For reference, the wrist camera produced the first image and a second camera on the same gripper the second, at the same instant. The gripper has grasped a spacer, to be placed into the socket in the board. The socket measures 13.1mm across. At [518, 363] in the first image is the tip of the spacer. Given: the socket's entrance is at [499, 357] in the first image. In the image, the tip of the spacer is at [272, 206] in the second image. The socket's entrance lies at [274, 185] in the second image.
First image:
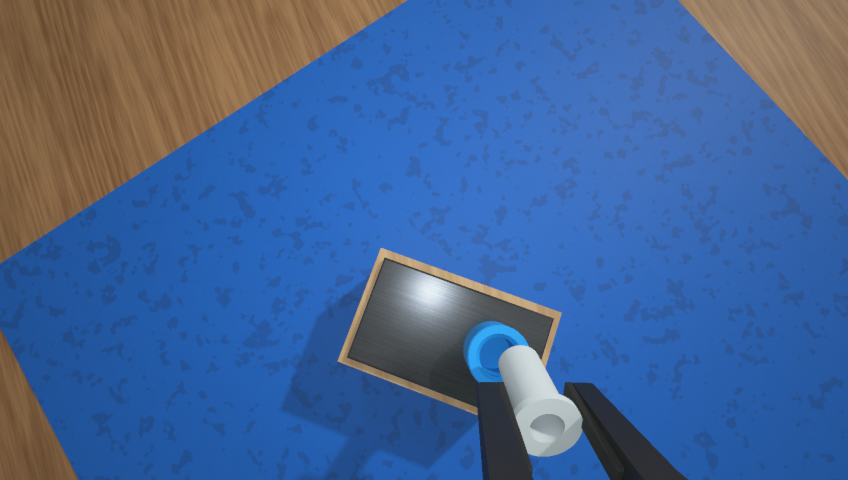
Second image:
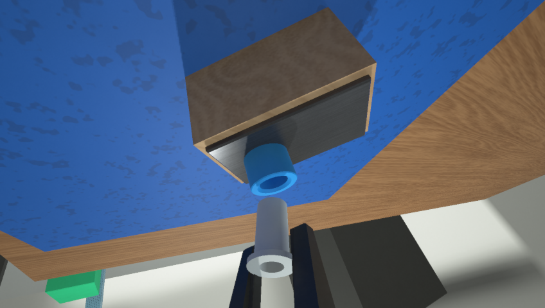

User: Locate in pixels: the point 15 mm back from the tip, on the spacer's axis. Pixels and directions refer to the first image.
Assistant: [533, 397]

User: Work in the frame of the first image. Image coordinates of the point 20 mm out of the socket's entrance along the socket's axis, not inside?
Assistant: [513, 371]

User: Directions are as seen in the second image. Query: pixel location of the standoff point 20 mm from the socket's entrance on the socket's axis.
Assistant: [289, 229]

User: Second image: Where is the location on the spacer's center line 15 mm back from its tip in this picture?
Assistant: [271, 239]

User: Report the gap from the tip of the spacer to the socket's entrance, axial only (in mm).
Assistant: 8.3 mm

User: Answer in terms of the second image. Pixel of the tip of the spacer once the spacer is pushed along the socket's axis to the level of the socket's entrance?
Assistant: [267, 189]

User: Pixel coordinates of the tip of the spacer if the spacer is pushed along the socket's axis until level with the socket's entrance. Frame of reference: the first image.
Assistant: [512, 358]

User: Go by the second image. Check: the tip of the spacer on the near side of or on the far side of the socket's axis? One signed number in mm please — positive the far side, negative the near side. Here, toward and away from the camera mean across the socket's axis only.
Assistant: 2.2

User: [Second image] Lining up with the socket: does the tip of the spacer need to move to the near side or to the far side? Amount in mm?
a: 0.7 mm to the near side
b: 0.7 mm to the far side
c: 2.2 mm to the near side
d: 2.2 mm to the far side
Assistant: c

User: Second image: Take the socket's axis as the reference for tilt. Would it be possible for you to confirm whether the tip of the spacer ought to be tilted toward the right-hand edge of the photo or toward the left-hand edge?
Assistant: It ought to be tilted toward the left-hand edge.

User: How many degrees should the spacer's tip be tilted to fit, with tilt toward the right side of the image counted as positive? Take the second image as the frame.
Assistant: -13°

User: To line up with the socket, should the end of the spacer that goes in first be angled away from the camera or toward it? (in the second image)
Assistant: toward
